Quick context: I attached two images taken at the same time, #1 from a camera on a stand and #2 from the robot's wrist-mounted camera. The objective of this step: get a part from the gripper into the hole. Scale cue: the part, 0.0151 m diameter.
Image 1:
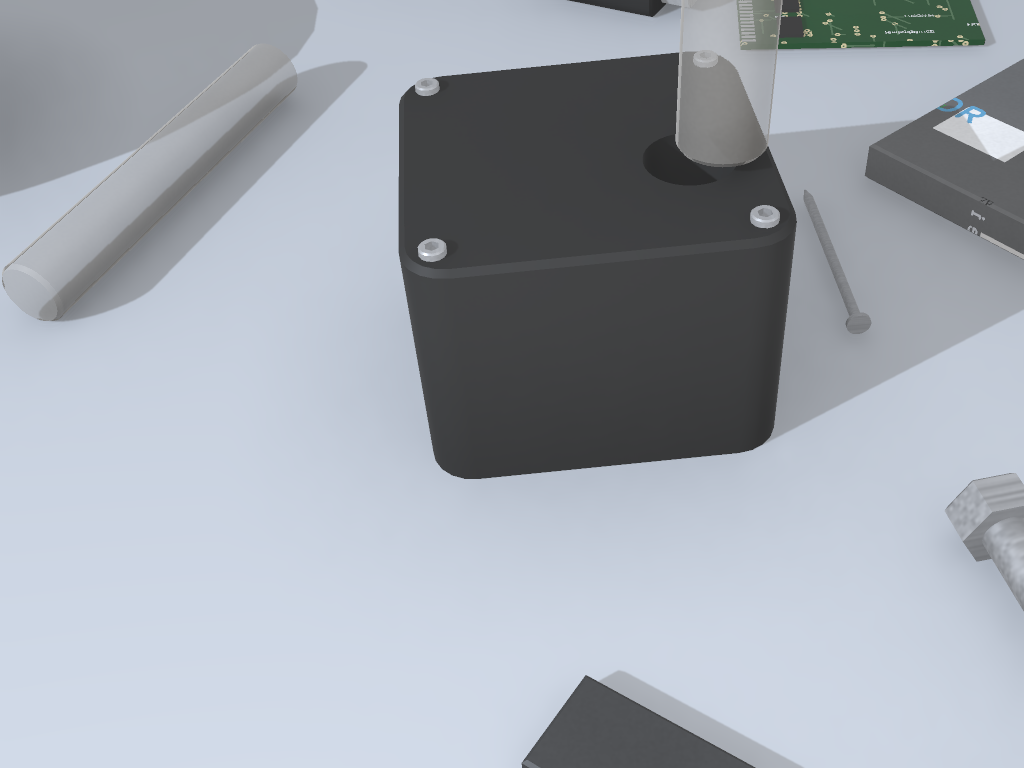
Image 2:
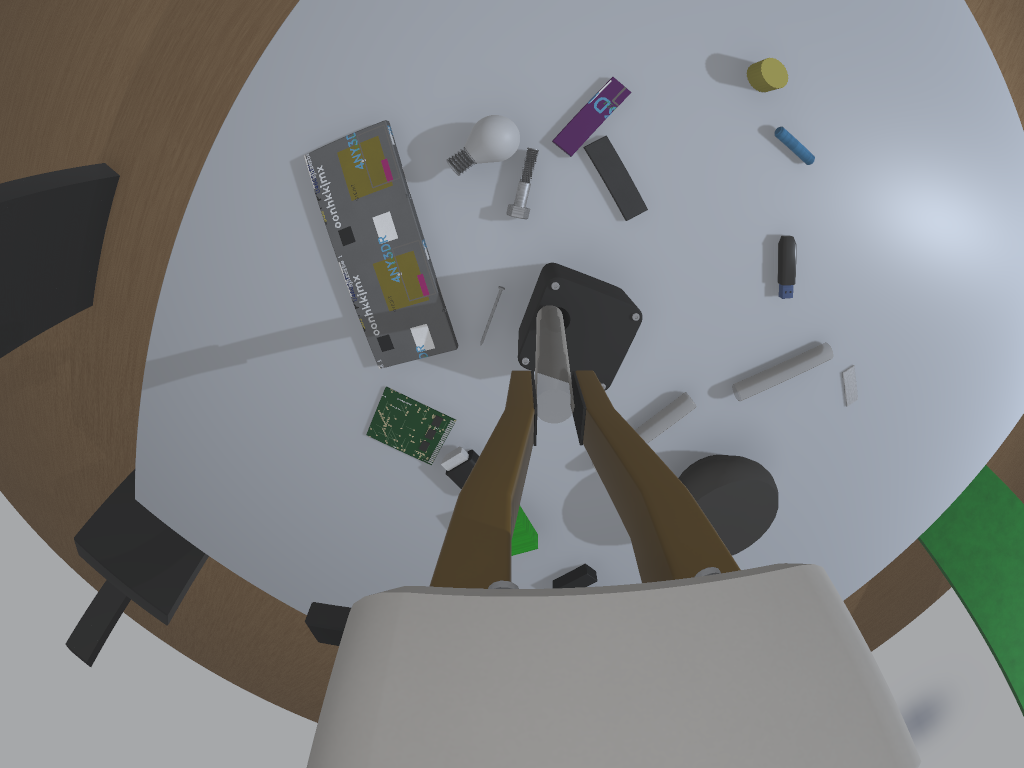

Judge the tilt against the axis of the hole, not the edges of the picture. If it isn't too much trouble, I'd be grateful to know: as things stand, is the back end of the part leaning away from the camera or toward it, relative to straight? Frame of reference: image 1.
Away
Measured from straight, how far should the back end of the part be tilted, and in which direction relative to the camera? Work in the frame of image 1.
3°, toward the camera
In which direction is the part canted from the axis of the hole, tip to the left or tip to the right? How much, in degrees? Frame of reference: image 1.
1 degree left
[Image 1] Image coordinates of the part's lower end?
(721, 145)
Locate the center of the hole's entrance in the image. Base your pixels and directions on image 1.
(689, 158)
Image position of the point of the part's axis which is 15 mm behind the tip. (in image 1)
(727, 61)
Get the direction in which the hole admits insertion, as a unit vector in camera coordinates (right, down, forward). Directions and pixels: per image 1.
[0.07, 0.72, 0.69]
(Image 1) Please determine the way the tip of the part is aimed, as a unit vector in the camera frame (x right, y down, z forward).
[0.05, 0.75, 0.66]
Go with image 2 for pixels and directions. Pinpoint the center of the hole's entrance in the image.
(557, 319)
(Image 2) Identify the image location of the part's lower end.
(549, 317)
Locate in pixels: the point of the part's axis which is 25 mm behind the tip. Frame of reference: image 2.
(550, 333)
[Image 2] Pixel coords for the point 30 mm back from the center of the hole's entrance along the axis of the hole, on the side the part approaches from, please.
(561, 338)
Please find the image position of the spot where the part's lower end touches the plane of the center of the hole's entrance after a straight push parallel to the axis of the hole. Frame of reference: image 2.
(549, 315)
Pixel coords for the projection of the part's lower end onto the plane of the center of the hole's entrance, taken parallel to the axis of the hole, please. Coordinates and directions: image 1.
(720, 157)
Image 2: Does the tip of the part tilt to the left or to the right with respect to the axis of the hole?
Right
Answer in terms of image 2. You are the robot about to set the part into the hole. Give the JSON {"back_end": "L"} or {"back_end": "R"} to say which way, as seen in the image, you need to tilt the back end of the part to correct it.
{"back_end": "R"}
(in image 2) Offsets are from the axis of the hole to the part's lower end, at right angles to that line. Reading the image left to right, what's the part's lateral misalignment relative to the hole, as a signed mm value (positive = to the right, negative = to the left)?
-3.8 mm
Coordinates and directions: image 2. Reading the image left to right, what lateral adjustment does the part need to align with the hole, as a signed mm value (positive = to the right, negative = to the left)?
+3.8 mm
